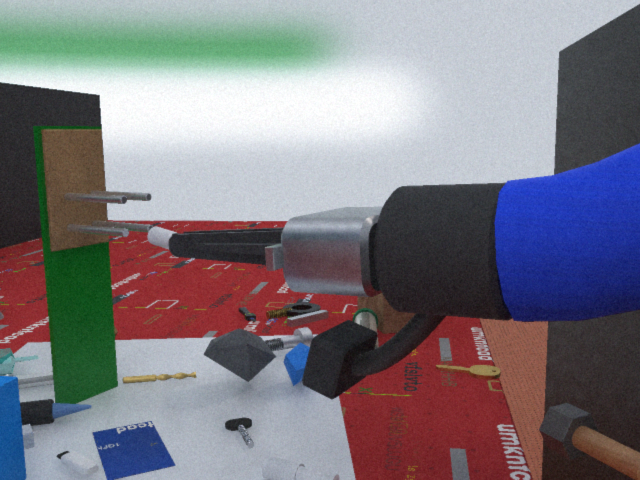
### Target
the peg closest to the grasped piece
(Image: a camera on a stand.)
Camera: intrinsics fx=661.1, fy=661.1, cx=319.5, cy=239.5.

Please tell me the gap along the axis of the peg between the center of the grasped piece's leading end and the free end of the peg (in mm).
5.0

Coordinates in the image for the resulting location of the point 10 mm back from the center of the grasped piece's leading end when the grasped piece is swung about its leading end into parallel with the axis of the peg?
(164, 236)

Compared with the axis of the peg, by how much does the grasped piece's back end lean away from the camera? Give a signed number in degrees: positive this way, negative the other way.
-4

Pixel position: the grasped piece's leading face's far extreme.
(161, 235)

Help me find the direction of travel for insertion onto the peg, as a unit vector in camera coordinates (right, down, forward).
[-0.85, -0.07, 0.52]

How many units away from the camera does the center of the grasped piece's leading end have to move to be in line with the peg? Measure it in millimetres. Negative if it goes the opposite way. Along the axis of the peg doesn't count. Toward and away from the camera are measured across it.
0.5

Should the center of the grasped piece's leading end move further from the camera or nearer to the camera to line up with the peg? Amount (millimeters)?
0.5 mm further

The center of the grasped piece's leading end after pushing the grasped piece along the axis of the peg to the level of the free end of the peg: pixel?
(149, 234)

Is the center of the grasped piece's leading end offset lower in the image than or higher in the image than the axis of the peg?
Lower

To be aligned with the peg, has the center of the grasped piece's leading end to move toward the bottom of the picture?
No

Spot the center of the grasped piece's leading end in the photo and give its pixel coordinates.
(154, 235)

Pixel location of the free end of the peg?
(150, 228)

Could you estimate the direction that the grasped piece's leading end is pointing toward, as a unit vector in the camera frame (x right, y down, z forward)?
[-0.79, -0.21, 0.57]

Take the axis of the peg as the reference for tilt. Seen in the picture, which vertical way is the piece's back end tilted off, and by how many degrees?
Down, 8°

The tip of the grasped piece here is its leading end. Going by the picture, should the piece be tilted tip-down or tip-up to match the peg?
tip-down

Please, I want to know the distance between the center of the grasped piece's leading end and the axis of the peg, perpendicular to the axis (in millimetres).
4.5
